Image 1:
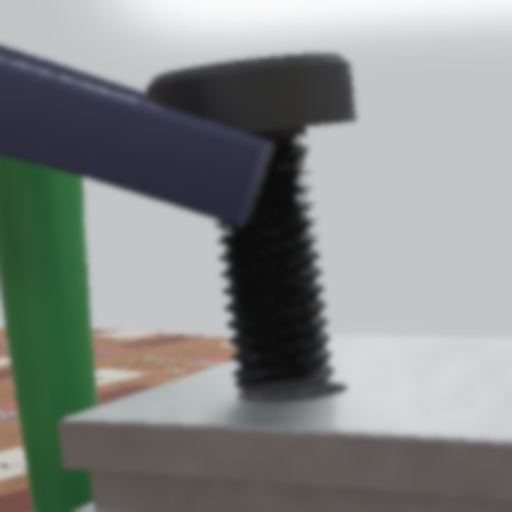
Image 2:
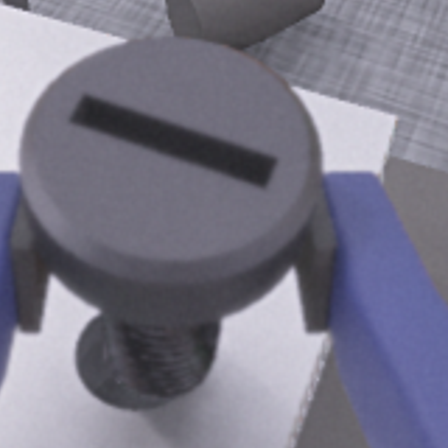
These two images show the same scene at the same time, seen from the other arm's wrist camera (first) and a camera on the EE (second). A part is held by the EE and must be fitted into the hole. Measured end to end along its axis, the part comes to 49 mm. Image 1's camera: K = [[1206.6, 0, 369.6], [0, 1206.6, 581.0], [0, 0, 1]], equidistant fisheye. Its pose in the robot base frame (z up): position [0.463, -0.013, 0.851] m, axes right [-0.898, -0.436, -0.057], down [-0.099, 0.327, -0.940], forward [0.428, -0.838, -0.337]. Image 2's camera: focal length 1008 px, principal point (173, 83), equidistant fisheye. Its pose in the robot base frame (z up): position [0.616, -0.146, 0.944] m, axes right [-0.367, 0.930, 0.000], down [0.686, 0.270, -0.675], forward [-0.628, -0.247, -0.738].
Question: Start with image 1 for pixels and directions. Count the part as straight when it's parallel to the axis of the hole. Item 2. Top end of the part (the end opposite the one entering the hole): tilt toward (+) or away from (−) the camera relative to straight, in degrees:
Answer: 2°

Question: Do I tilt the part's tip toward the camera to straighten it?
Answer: Yes.

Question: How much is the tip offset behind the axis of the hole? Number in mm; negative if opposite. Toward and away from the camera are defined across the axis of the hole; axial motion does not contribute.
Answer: -3

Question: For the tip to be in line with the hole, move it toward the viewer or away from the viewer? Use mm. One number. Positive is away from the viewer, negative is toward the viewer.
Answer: 3

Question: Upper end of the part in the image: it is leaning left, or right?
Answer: left

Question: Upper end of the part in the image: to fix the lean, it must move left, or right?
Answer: right
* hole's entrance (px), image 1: (292, 391)
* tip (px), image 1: (284, 381)
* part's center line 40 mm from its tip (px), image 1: (253, 121)
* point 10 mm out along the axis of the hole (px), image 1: (287, 328)
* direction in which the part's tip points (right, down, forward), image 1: [0.10, 0.93, 0.37]
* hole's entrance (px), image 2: (136, 354)
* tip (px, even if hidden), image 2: (159, 350)
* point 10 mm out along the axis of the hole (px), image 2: (134, 320)
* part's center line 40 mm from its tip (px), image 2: (169, 189)
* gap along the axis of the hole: 2 mm
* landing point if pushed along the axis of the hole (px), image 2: (160, 357)
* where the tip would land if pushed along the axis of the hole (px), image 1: (285, 395)

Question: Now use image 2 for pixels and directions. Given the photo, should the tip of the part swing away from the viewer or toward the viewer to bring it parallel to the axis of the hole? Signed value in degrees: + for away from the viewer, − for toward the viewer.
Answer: -3

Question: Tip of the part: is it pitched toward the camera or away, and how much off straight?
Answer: Away, 3°

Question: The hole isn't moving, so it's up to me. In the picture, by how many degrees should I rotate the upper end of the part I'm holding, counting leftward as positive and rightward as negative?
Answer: 2°

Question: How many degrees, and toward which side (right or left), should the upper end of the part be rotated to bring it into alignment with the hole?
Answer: 2° to the left
